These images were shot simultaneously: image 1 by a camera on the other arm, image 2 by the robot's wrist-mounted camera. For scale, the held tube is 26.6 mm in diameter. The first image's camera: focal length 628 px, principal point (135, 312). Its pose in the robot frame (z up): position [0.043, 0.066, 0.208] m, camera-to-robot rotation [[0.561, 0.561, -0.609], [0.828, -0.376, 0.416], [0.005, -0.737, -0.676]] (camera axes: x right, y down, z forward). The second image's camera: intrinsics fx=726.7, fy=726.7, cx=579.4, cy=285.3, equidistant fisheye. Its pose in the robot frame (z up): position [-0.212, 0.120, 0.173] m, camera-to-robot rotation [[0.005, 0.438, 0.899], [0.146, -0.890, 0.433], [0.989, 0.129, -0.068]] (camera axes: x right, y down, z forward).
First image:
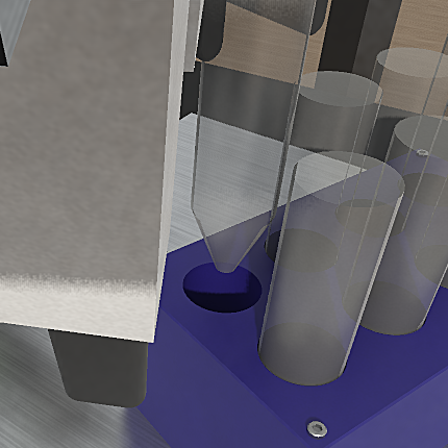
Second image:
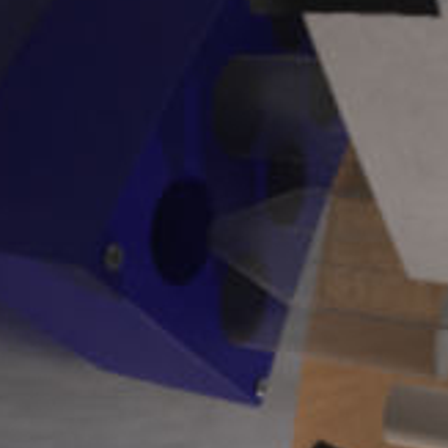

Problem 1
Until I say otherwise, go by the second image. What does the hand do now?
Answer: It's lined up and straight, so guide it straight in.
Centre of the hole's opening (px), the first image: (222, 286)
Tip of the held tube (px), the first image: (225, 266)
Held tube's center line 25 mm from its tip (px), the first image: (233, 203)
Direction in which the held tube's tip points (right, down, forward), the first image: [-0.01, 0.73, 0.68]
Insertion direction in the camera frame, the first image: [0.00, 0.74, 0.68]
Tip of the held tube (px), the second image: (214, 235)
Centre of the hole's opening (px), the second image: (184, 230)
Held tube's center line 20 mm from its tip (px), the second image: (286, 244)
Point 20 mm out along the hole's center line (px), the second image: (252, 239)
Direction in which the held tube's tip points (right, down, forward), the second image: [-0.99, -0.13, 0.06]
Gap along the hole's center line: 8.9 mm
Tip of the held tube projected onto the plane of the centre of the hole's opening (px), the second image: (184, 231)
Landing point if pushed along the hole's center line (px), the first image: (222, 286)
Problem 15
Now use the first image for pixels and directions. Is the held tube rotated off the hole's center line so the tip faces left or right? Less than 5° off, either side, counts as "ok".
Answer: ok
